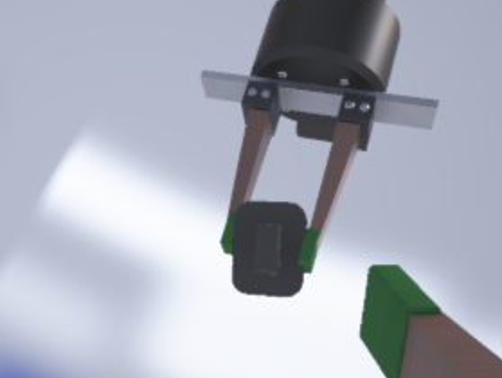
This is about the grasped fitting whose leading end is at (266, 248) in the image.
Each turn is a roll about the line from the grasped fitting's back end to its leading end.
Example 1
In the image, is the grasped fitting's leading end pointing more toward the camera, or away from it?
Toward
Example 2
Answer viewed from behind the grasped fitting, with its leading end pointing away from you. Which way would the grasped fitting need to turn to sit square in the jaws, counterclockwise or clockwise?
Counterclockwise
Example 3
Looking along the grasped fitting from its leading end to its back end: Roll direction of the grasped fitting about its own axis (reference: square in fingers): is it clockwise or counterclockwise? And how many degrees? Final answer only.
9° counterclockwise
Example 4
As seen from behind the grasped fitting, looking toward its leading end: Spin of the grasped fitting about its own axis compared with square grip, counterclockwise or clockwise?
Clockwise
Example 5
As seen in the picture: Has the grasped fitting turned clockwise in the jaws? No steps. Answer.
No
